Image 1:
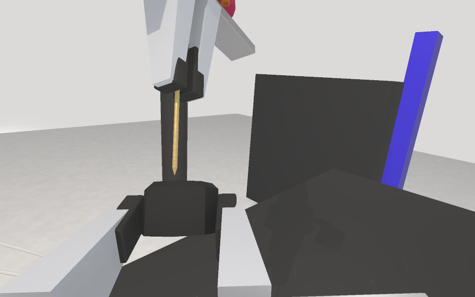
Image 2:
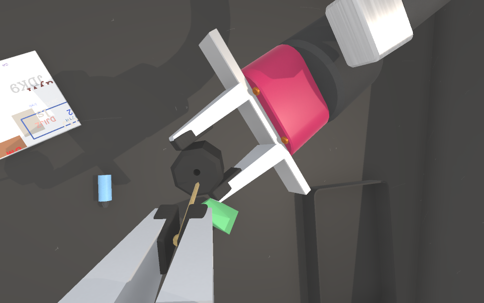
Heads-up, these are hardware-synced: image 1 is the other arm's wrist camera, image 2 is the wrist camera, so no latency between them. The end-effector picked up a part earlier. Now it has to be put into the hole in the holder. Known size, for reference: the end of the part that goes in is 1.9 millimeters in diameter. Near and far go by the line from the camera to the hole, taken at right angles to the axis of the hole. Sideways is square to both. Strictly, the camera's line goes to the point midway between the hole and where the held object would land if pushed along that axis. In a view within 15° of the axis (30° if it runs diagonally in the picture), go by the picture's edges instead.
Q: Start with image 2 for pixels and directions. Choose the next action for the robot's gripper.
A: Shift the part 2 mm left and 3 mm to the near side. Then slide it straight in.
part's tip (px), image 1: [174, 175]
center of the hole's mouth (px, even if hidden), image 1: [184, 183]
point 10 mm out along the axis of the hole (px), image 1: [184, 157]
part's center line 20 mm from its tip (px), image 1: [176, 125]
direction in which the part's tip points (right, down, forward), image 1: [0.03, 0.97, -0.25]
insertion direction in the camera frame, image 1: [0.02, 0.97, -0.24]
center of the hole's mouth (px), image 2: [196, 172]
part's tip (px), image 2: [198, 182]
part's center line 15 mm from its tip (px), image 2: [193, 196]
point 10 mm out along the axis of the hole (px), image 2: [193, 180]
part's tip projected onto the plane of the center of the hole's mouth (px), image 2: [199, 179]
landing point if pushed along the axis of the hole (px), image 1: [174, 183]
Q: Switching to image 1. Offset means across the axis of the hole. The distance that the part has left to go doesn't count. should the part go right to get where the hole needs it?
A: yes
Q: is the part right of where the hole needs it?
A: no
